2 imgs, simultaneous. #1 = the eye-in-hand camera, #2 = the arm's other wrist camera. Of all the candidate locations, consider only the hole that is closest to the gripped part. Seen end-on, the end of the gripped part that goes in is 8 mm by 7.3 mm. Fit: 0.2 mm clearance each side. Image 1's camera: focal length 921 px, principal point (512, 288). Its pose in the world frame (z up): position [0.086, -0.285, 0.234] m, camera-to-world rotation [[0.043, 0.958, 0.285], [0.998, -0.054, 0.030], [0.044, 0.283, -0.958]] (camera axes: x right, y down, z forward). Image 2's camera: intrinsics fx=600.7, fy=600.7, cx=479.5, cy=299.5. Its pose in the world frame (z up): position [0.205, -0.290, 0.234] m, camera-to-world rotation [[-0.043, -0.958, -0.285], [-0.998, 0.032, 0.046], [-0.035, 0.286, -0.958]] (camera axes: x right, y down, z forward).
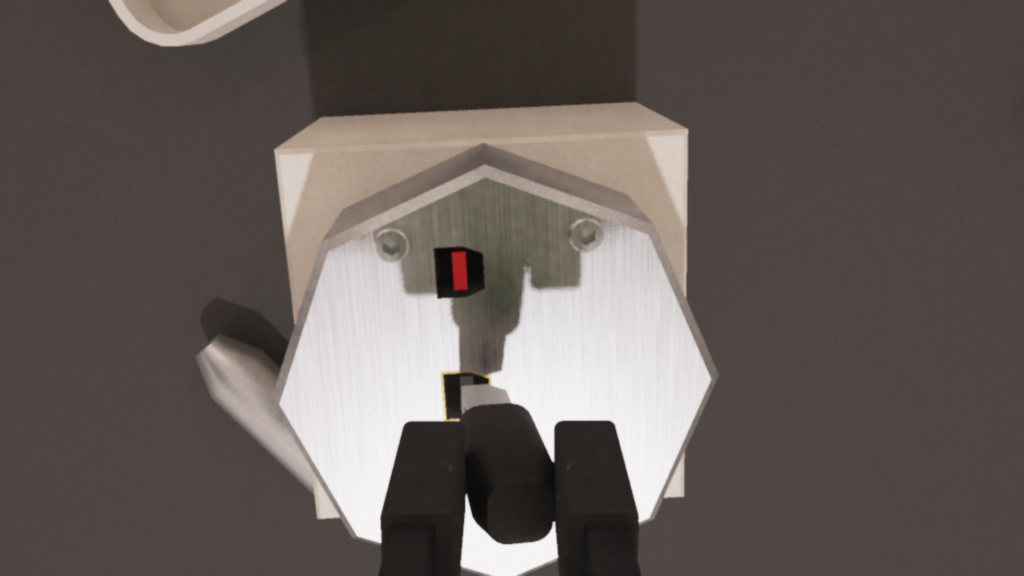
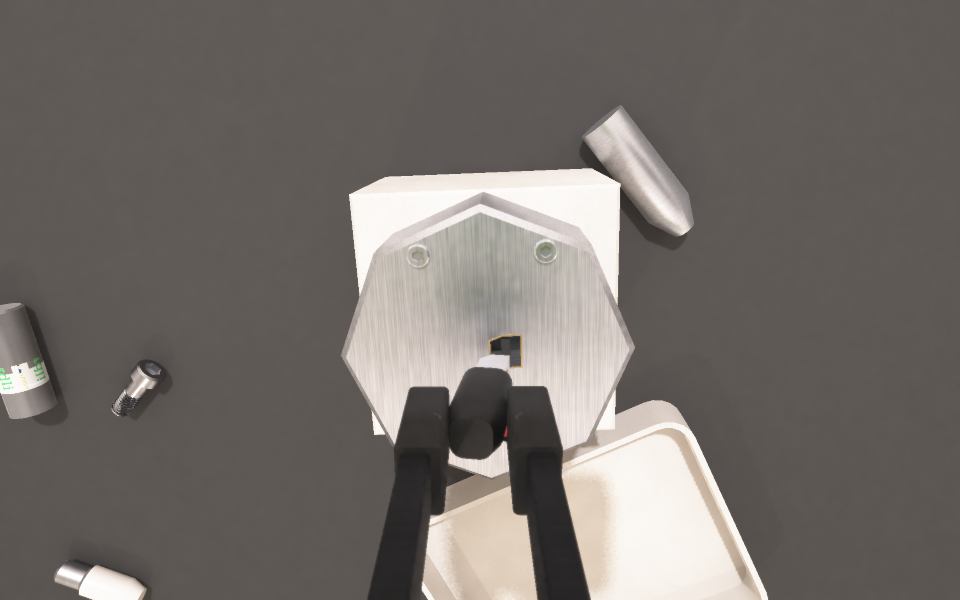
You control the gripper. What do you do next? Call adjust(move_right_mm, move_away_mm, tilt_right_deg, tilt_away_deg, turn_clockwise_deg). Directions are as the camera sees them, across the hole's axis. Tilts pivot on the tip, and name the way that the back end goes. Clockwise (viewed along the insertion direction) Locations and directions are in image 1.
adjust(-2.7, 1.5, -7, 0, -2)
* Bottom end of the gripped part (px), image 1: (483, 406)
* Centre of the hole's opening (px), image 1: (467, 395)
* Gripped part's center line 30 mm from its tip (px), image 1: (515, 497)
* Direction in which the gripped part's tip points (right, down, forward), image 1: [-0.17, -0.27, 0.95]
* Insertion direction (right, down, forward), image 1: [-0.04, -0.28, 0.96]
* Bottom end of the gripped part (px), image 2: (494, 369)
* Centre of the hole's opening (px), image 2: (505, 351)
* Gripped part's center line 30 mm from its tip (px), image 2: (474, 428)
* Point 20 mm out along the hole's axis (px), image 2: (506, 384)
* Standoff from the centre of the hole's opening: 8 mm
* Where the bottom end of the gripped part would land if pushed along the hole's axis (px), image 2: (495, 356)
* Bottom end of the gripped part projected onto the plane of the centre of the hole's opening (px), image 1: (483, 387)
